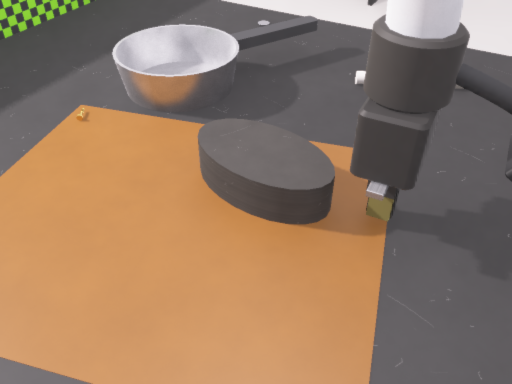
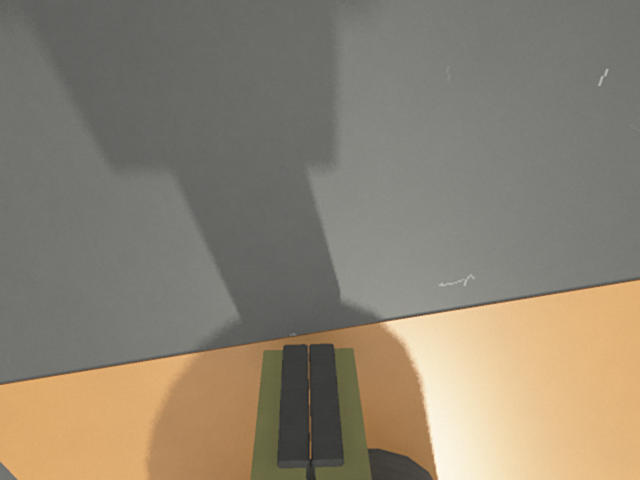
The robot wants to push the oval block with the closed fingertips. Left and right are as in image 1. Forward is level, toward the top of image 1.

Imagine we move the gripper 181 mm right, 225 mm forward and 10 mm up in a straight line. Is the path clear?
Yes
